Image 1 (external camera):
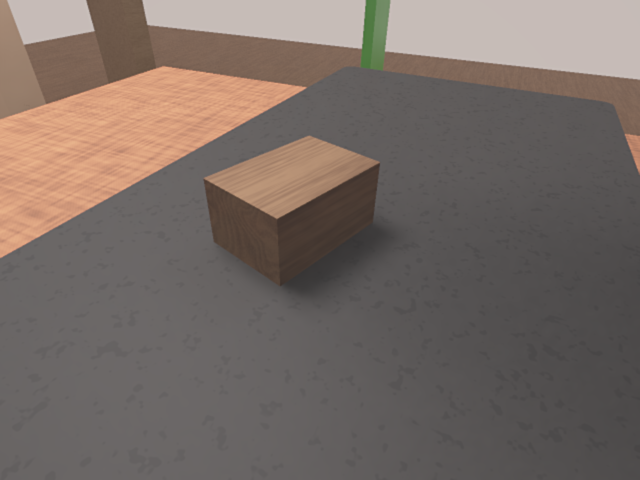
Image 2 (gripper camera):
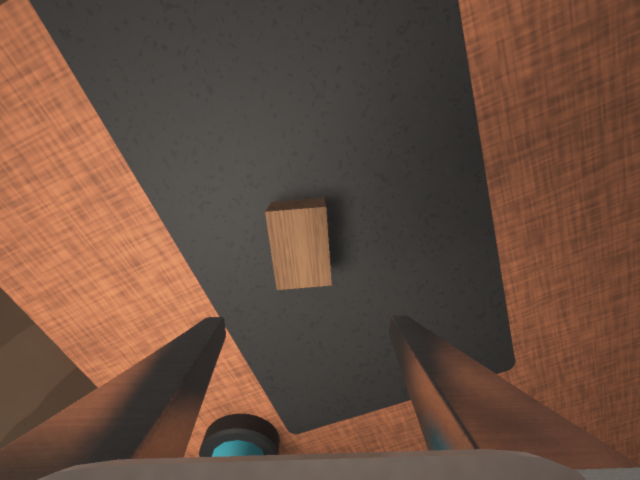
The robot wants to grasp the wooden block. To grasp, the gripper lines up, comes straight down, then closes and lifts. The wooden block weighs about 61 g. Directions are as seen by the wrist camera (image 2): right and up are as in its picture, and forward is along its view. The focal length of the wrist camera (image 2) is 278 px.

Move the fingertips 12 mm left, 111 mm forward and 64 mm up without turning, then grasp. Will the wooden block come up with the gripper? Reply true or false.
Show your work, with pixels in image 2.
Open fingertips: (258, 198) and (338, 199)
Their height above the table: 21 mm
Way in: clear.
The fingers overlap it by 13 mm from their tips.
They meet a corner or a slope.
That's too steep for friction to hold.
Answer: false
